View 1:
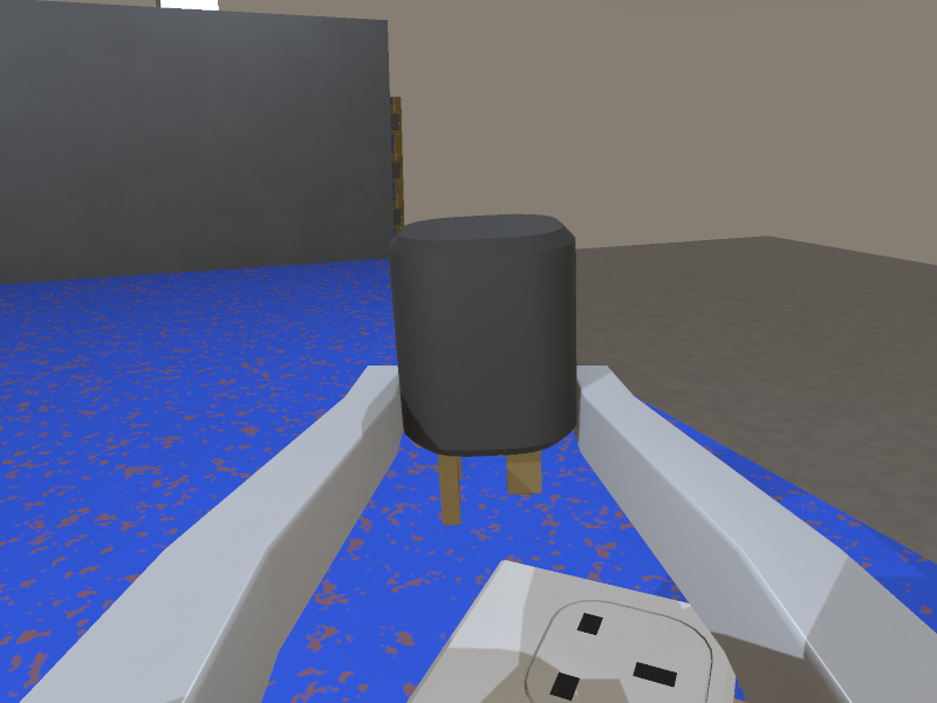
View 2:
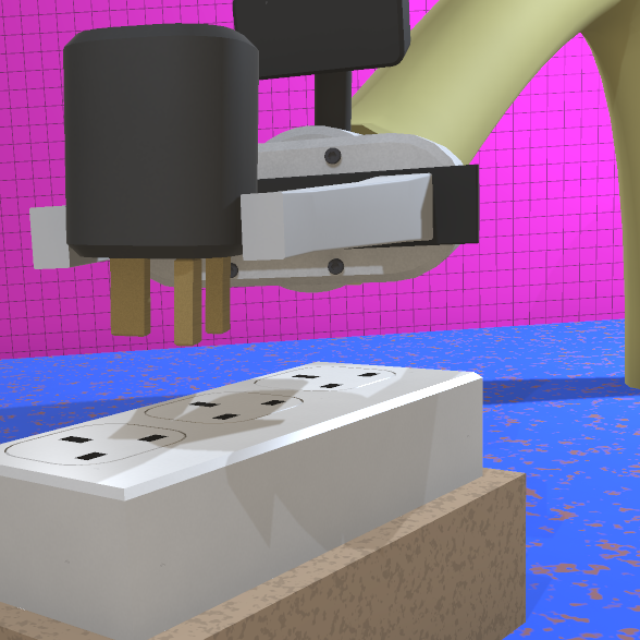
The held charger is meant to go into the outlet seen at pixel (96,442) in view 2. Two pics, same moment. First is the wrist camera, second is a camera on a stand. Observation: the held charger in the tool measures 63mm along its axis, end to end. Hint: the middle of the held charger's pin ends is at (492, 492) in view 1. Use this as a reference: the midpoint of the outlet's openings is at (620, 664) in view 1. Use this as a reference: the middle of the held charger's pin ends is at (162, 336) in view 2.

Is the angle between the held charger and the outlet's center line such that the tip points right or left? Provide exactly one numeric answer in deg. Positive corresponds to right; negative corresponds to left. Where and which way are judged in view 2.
-3
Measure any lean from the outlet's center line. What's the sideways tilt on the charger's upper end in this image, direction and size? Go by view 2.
Right, 3°
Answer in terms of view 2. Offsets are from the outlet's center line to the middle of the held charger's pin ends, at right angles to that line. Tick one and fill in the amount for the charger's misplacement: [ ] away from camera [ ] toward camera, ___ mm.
Toward camera, 31.5 mm
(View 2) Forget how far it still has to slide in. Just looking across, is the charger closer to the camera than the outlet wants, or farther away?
closer
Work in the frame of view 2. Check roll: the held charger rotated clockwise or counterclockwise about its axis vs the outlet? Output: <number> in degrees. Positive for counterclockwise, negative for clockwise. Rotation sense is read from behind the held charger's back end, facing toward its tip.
23
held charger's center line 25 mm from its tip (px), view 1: (488, 395)
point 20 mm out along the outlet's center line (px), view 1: (626, 586)
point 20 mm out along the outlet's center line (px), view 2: (90, 365)
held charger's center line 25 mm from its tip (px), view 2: (162, 222)
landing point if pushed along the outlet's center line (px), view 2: (169, 468)
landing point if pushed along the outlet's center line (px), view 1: (491, 600)
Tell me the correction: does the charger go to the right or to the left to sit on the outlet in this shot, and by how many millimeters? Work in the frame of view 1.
To the right, 30.5 millimeters
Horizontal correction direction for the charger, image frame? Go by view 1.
right
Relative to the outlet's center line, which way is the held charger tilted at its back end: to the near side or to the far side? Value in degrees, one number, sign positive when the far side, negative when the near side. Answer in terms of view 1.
-2
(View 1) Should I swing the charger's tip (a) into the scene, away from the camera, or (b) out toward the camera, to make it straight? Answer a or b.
b
